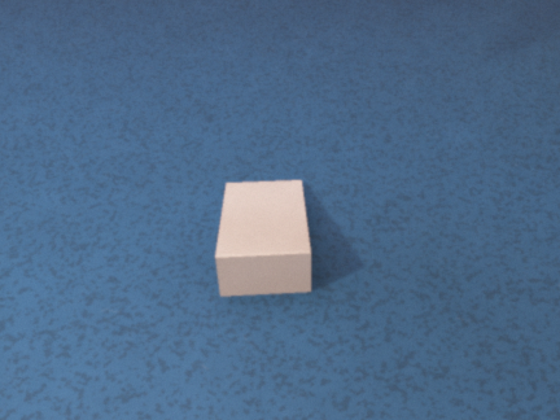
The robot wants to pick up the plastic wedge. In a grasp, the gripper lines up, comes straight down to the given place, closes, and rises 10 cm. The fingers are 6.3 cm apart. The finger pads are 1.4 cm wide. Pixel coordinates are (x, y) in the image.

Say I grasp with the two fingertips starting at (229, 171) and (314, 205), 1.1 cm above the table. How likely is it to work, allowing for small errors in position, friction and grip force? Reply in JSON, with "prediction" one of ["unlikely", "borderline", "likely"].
{"prediction": "unlikely"}
